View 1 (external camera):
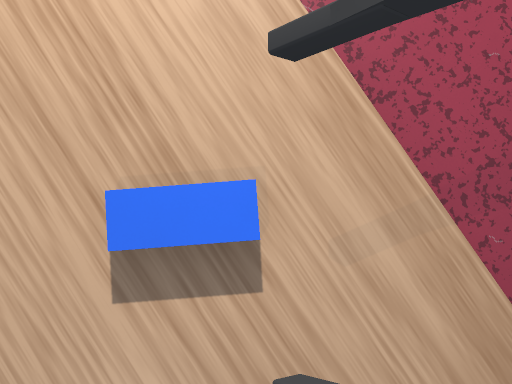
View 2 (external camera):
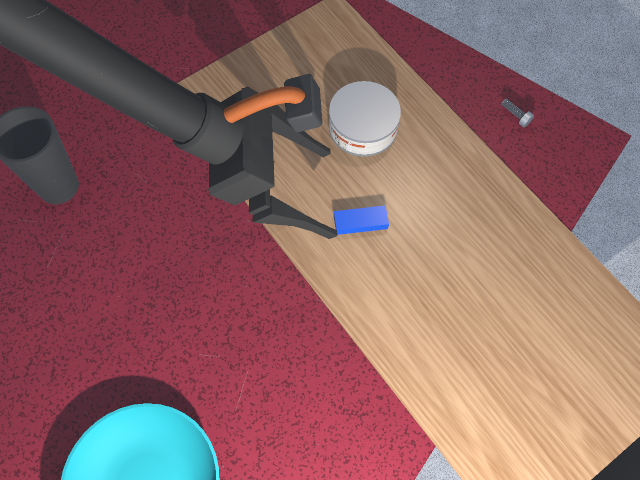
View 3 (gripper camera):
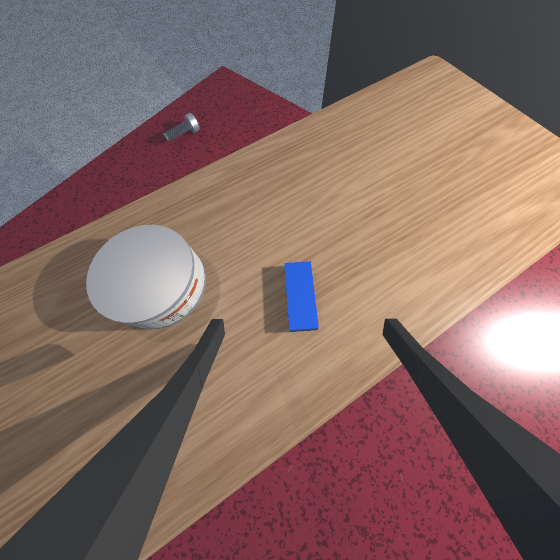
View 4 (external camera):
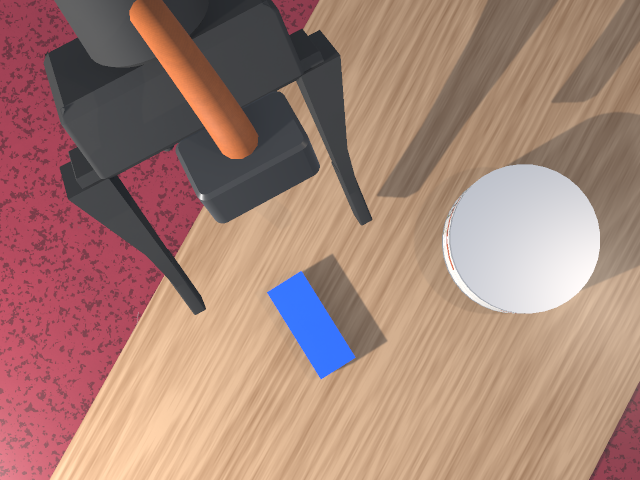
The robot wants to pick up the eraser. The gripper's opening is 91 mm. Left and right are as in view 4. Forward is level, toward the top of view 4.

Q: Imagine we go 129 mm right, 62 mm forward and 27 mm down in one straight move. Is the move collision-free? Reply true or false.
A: true
